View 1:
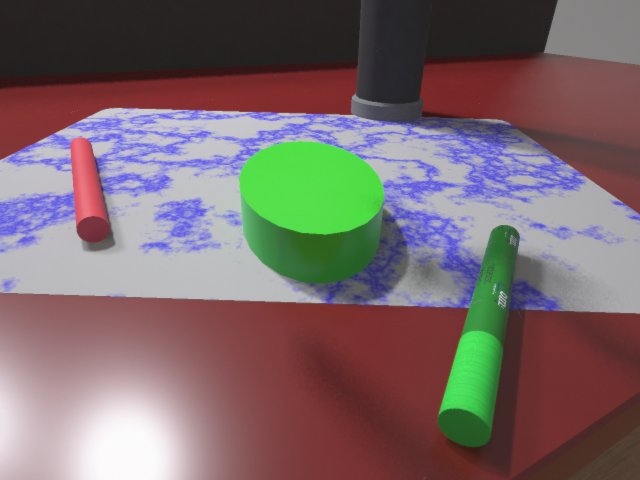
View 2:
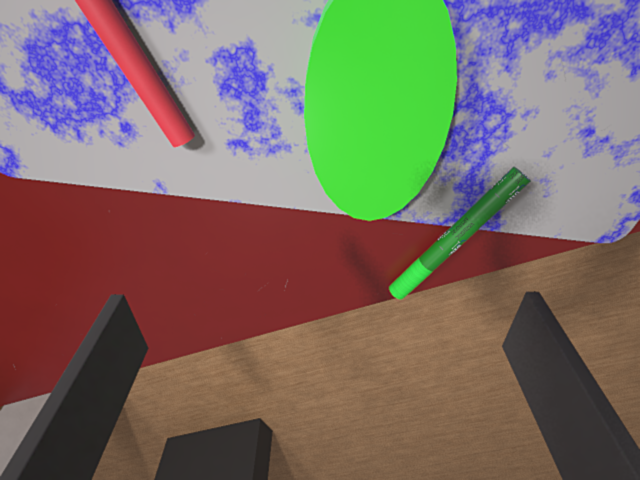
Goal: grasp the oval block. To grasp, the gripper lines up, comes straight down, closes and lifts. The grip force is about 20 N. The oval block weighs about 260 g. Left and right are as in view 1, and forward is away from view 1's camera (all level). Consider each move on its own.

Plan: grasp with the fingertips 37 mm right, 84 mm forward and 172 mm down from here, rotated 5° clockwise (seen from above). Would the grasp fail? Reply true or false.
true

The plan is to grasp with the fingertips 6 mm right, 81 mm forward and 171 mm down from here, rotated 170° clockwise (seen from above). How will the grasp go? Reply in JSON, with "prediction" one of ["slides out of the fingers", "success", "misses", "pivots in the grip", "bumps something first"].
{"prediction": "slides out of the fingers"}

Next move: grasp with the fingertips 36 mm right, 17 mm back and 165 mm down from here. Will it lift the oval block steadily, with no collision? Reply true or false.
true

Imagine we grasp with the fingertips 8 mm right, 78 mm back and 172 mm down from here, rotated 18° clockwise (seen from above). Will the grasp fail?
Yes

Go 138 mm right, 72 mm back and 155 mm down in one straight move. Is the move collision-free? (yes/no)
yes

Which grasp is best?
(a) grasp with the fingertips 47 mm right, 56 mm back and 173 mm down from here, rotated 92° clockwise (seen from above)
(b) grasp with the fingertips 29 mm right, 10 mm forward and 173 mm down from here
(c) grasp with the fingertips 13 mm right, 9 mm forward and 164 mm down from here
(b)

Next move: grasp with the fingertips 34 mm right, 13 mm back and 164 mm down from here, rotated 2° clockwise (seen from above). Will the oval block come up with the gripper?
Yes.

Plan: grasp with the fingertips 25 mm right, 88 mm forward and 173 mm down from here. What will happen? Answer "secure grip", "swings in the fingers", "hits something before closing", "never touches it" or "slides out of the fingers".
slides out of the fingers

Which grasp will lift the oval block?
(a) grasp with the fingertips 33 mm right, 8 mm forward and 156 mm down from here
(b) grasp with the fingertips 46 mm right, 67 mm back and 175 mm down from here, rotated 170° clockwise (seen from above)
(a)

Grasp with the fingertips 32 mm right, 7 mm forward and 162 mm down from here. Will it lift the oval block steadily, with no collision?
Yes
